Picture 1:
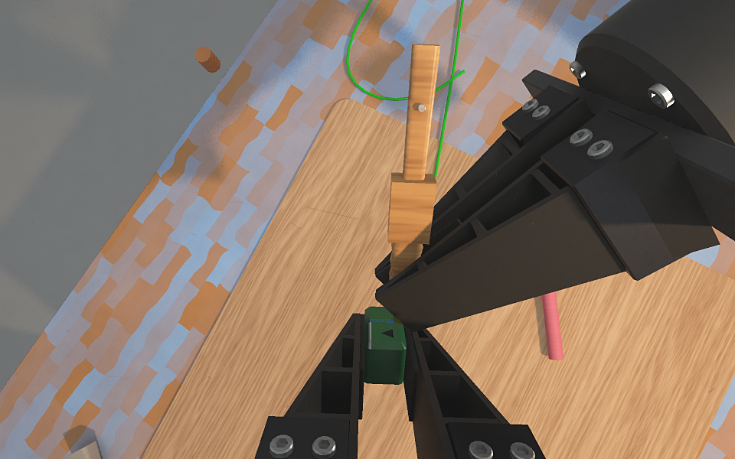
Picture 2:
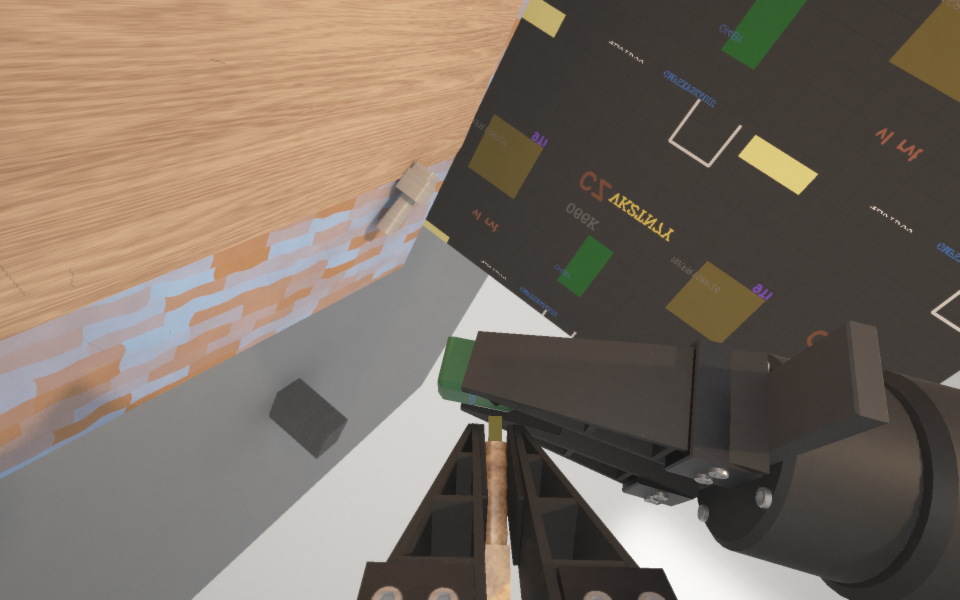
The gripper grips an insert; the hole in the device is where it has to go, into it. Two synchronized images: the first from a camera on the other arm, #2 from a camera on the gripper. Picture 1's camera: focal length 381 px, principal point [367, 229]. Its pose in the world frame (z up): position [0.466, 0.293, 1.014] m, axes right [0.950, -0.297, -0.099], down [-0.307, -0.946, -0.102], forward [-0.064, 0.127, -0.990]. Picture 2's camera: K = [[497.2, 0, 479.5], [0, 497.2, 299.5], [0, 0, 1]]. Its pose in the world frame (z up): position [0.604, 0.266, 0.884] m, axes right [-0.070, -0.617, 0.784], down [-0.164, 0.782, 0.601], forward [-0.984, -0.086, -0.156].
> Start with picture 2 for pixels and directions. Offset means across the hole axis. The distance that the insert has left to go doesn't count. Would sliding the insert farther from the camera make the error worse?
No
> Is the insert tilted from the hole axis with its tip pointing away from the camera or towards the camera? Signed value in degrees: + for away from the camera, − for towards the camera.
-1
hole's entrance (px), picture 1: [388, 333]
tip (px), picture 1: [399, 321]
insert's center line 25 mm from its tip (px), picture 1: [405, 259]
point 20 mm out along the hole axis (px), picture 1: [393, 280]
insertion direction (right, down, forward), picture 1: [-0.04, 0.93, 0.35]
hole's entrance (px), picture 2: [496, 403]
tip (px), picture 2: [494, 416]
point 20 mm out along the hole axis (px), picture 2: [483, 472]
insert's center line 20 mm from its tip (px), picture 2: [494, 491]
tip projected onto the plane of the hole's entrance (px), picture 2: [497, 400]
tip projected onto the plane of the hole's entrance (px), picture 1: [398, 334]
